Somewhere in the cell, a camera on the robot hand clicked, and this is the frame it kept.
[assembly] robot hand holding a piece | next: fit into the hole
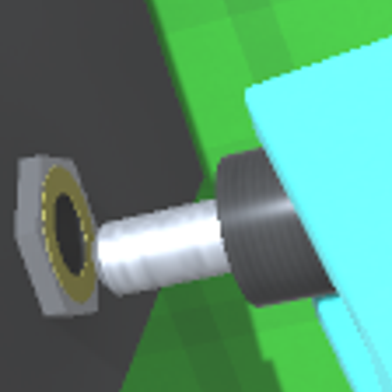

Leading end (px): [103, 261]
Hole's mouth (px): [69, 234]
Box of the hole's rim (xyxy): [53, 193, 85, 275]
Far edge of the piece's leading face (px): [111, 259]
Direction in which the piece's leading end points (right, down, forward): [-0.87, 0.21, 0.45]
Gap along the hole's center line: 1.4 mm
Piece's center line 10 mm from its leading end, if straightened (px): [231, 237]
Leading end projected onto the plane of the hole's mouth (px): [85, 264]
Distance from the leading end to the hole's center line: 3.2 mm
